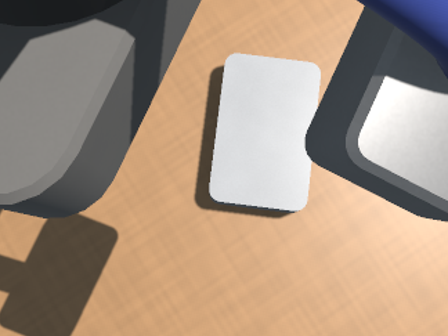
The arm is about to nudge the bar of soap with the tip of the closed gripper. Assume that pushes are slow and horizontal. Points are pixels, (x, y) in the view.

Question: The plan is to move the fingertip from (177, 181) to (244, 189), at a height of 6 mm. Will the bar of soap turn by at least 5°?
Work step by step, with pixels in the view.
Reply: In the view, it goes mostly right.
The center of mass is at (264, 133).
The push's line passes below the center of mass.
Pushing right, below the center of mass, turns it counterclockwise.
Answer: Yes.
